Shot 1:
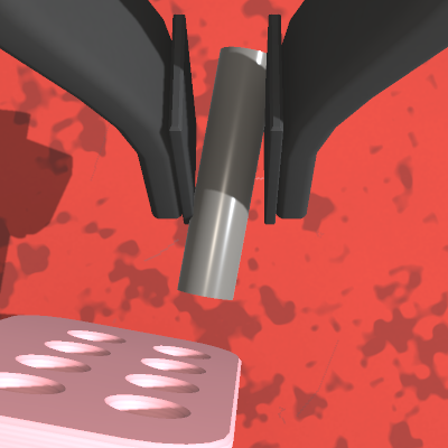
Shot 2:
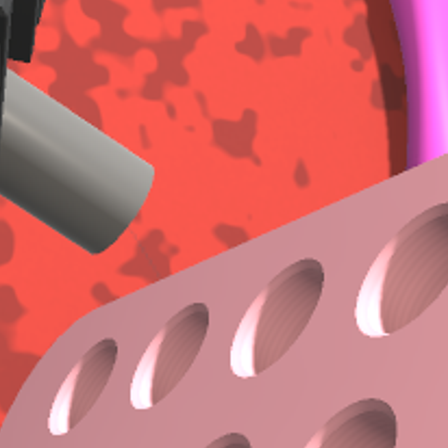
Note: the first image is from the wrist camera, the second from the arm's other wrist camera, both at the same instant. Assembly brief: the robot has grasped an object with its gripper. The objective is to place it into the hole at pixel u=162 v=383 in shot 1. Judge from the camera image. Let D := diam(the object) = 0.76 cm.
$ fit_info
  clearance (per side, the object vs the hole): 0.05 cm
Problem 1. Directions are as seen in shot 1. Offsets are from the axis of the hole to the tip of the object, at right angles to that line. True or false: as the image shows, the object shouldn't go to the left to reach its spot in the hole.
False
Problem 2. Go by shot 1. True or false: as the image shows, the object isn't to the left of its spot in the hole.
True
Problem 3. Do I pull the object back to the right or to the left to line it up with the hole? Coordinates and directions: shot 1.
left
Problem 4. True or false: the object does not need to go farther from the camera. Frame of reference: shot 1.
True
